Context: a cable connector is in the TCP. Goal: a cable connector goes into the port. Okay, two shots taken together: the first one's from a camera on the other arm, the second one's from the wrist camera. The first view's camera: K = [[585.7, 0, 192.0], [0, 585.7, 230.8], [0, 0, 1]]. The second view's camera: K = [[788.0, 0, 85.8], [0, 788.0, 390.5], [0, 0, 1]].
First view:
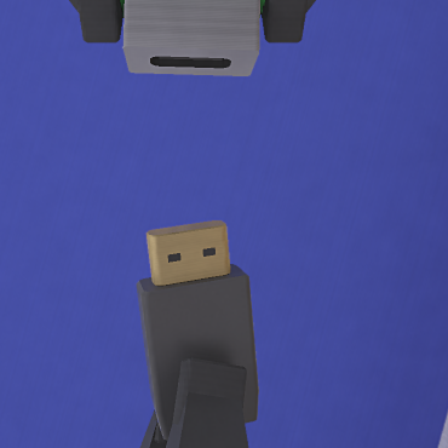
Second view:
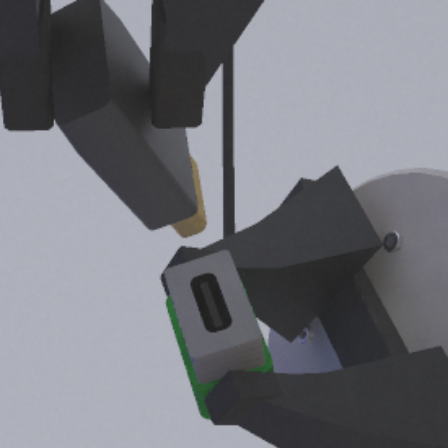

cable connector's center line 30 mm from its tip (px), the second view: [107, 96]
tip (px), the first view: [186, 227]
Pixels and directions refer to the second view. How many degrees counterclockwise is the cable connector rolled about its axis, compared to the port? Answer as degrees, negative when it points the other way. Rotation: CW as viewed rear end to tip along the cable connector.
-10
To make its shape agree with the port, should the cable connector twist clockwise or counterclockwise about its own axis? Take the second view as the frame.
counterclockwise
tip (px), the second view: [188, 199]
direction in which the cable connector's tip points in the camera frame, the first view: [-0.10, -0.97, -0.23]
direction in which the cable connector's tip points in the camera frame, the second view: [0.48, 0.27, 0.84]
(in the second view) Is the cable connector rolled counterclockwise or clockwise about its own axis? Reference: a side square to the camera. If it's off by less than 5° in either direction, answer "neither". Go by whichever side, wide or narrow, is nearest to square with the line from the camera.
clockwise
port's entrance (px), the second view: [210, 302]
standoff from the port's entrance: 30 mm
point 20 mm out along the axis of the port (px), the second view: [196, 237]
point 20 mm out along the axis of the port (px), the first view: [188, 172]
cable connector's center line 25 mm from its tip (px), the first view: [200, 355]
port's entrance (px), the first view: [190, 62]
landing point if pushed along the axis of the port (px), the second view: [210, 301]
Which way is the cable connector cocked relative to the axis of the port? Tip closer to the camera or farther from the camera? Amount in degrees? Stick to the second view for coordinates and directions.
farther, 10°
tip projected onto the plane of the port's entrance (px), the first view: [189, 62]
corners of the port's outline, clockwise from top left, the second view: [188, 279], [213, 270], [234, 326], [207, 334]
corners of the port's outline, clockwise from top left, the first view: [149, 55], [232, 58], [229, 68], [150, 66]
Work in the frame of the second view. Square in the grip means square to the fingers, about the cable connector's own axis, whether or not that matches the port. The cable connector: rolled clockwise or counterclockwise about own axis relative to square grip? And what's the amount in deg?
counterclockwise, 5°
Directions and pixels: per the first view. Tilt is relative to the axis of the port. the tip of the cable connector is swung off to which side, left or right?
left
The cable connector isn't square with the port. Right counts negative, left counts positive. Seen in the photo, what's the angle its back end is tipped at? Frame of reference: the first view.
-7°
